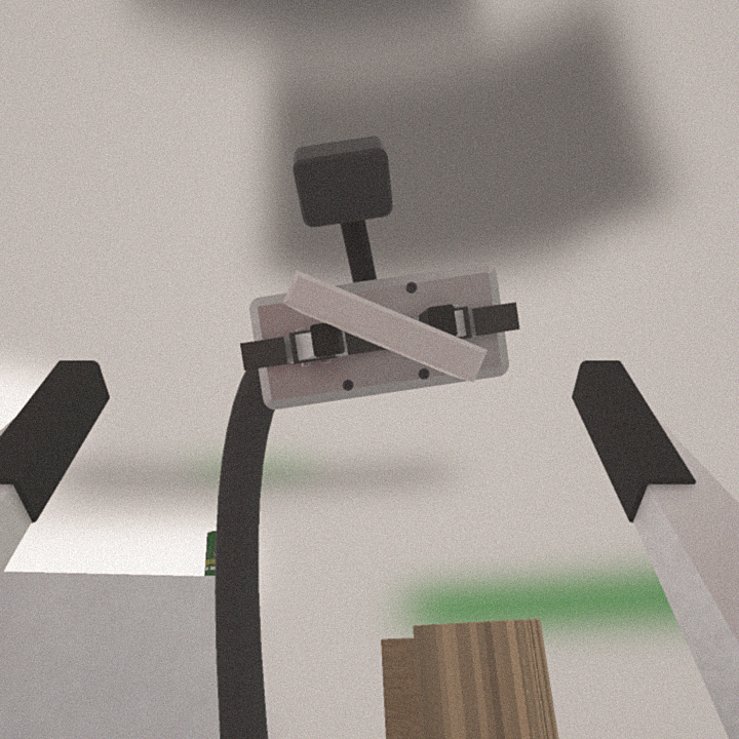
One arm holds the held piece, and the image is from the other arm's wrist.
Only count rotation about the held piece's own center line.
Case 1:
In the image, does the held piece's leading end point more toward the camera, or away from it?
Toward

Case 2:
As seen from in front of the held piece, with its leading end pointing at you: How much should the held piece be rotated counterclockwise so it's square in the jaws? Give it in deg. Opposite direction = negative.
+31

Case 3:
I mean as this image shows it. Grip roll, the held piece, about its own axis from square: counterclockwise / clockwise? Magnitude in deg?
Clockwise, 31°

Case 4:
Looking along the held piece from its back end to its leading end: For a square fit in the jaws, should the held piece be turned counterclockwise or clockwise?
Clockwise

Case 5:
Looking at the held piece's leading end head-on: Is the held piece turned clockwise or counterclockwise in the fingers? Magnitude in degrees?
Clockwise, 31°
